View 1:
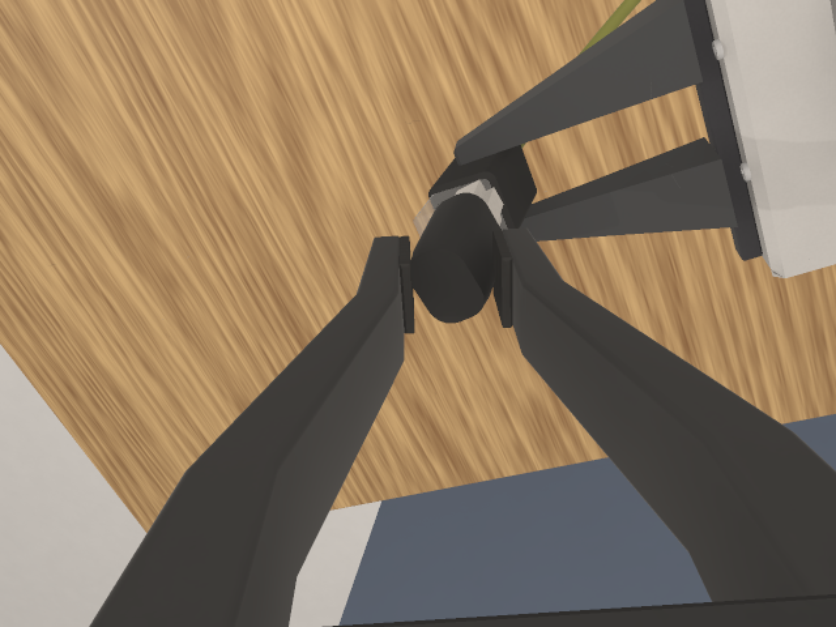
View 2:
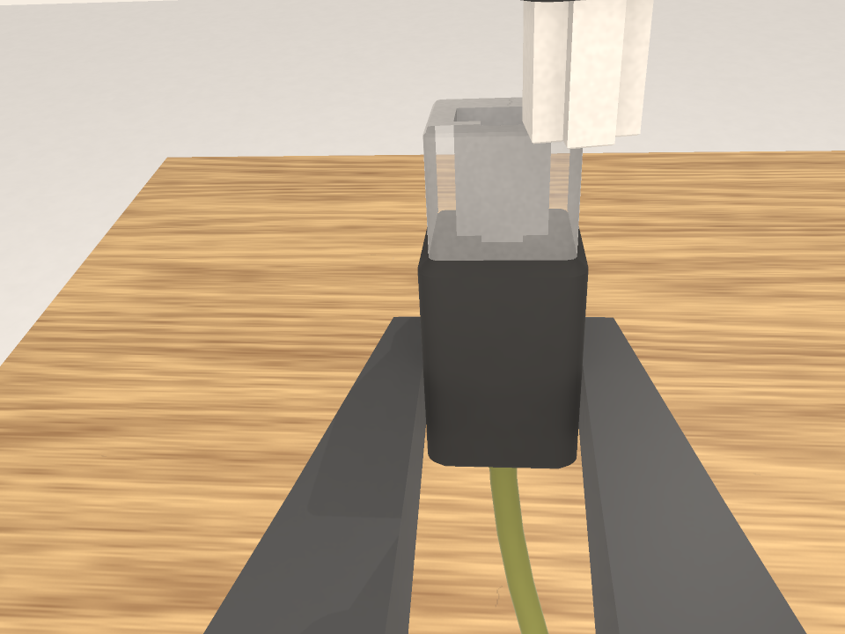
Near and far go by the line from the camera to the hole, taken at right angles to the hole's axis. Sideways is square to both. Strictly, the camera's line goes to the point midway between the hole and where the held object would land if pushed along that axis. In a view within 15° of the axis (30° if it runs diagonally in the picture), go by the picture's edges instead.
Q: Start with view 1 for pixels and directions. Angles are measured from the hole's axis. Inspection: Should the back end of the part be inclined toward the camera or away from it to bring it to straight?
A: The back end should be inclined 4.4° away from the camera.

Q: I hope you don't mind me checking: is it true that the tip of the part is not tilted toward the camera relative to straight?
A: Yes

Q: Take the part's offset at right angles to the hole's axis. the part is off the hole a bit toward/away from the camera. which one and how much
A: toward, 13.9 mm

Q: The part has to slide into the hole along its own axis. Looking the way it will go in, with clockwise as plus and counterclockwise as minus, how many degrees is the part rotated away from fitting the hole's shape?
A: -7.9°

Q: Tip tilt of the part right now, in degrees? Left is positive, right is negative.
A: +4.1°

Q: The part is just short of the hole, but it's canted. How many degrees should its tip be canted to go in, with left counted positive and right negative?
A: -4.1°
